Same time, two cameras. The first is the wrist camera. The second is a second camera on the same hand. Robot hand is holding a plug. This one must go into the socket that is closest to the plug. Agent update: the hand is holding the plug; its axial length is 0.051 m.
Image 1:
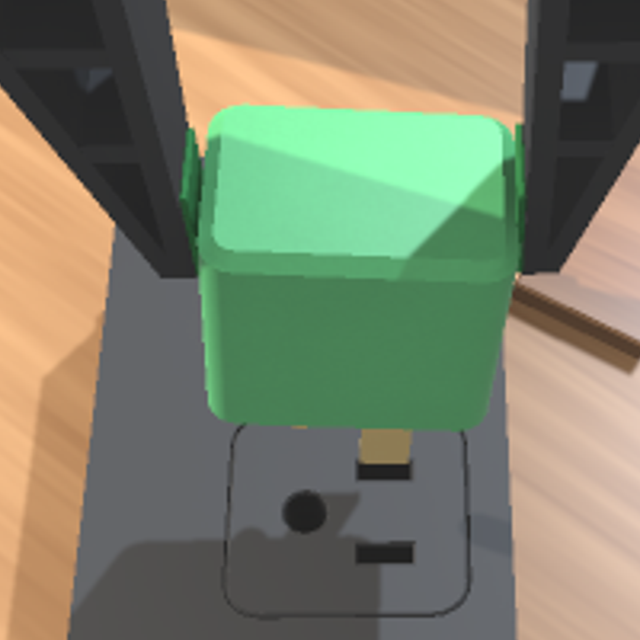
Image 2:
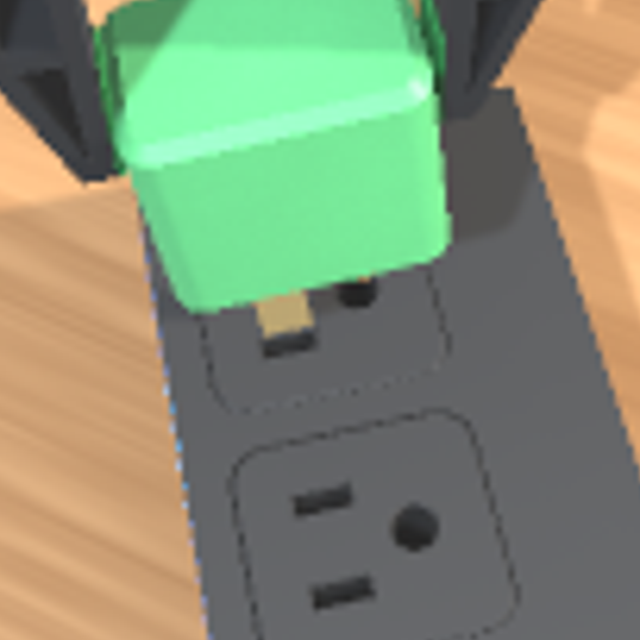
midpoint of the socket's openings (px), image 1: [348, 511]
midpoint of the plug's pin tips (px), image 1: [345, 416]
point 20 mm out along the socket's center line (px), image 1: [344, 442]
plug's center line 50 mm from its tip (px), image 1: [361, 189]
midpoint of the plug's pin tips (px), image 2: [317, 276]
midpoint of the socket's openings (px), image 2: [315, 297]
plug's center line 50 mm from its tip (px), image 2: [262, 51]
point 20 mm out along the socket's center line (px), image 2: [306, 223]
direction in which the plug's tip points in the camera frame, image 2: [0.10, 0.56, 0.83]
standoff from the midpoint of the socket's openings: 16.1 mm
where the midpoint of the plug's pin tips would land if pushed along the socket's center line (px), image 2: [324, 333]
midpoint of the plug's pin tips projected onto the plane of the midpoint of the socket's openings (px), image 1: [348, 472]

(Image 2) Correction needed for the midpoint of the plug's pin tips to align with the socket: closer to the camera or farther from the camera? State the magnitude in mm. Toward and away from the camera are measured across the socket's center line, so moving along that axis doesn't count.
farther, 6.0 mm

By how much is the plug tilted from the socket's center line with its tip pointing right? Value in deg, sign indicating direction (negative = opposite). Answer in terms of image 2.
+3

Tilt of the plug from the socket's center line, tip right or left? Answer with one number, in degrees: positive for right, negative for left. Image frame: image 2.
+3

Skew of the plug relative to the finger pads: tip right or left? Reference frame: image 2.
right

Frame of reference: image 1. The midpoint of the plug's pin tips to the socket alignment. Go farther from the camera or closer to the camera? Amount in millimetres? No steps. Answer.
closer, 6.0 mm

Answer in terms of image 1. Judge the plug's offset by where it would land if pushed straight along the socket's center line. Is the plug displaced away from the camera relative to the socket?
Yes
